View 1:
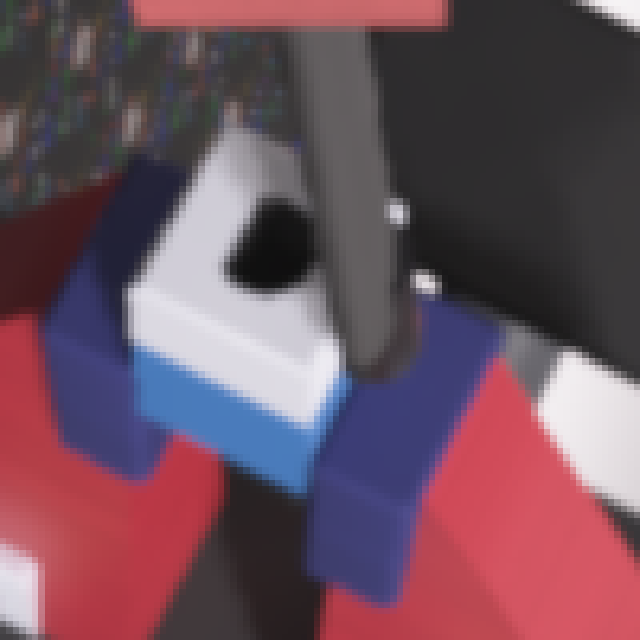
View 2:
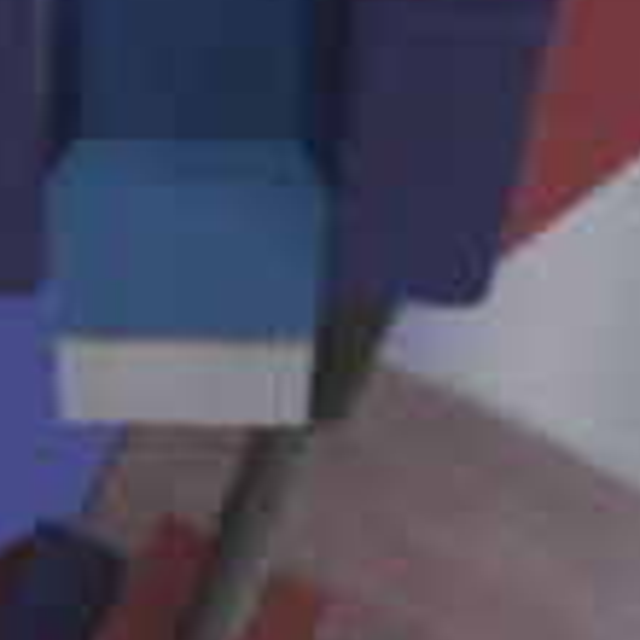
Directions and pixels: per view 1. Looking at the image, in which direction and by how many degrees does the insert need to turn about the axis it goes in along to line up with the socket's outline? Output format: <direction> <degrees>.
clockwise 26
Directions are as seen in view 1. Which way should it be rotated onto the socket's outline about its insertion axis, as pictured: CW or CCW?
CW
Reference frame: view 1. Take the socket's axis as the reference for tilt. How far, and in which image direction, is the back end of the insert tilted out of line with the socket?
6° to the left
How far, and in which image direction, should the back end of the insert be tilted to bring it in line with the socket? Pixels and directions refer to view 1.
6° to the right
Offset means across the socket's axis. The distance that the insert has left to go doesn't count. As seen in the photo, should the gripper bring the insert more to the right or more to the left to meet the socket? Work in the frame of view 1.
It should bring it more to the left.
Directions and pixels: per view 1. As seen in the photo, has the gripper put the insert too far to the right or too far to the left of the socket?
It has put it too far to the right.
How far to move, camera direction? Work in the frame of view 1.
4.7 mm away from the camera.
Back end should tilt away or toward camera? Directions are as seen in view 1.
toward
